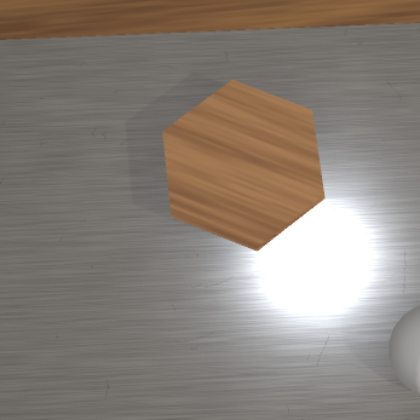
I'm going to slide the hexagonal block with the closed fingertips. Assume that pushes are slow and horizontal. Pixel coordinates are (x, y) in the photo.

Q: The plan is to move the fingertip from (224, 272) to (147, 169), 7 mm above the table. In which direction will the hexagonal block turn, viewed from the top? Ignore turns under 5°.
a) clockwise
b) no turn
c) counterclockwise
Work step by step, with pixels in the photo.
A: In the photo, it goes mostly up.
The center of mass is at (244, 165).
The push's line passes left of the center of mass.
Pushing up, left of the center of mass, turns it clockwise.
Answer: a
